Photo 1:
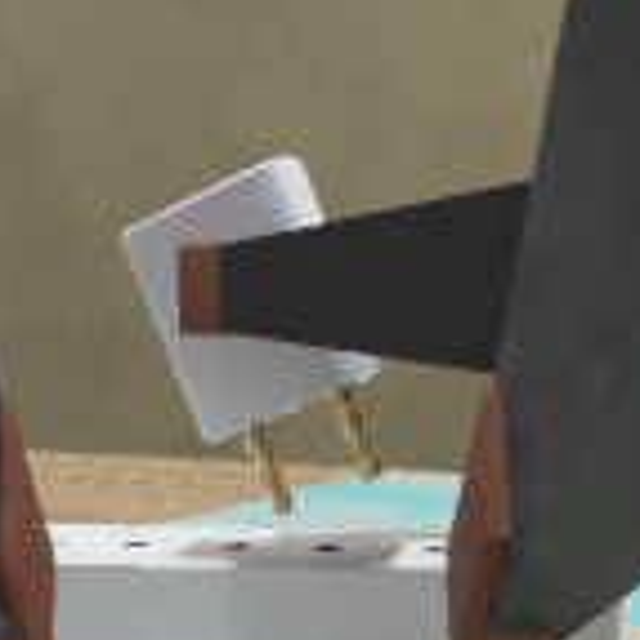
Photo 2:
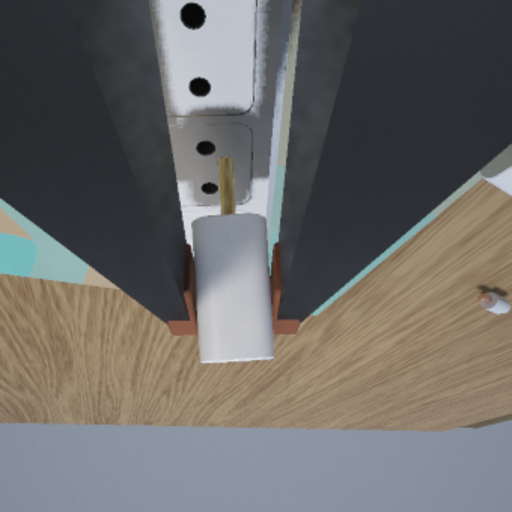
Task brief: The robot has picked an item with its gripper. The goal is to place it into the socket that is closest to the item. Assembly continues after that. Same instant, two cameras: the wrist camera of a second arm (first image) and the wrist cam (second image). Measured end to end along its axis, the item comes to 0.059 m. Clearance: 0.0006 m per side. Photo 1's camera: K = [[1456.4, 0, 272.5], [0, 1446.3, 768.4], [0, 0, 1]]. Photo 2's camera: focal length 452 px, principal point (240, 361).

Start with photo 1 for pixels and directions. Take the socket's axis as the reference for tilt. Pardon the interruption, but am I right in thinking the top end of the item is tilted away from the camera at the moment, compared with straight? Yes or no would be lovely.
Yes
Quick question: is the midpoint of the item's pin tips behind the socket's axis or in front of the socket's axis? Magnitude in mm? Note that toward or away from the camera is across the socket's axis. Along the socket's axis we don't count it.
9.0 mm in front
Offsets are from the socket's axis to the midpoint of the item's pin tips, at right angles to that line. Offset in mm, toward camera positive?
9.0 mm
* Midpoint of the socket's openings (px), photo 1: (282, 546)
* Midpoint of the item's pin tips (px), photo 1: (329, 496)
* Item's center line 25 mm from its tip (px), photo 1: (280, 374)
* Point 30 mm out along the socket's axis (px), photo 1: (278, 396)
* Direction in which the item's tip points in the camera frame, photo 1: [0.38, 0.89, 0.24]
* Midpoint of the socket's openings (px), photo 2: (207, 169)
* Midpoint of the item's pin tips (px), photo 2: (225, 171)
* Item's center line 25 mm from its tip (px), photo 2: (230, 251)
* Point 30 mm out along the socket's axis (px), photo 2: (209, 243)
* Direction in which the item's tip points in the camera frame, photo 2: [-0.06, -1.00, -0.03]
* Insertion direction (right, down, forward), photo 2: [-0.04, -0.94, 0.33]
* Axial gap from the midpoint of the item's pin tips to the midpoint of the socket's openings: 11.3 mm
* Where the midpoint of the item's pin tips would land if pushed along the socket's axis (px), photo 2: (224, 143)
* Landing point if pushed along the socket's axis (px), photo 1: (330, 554)
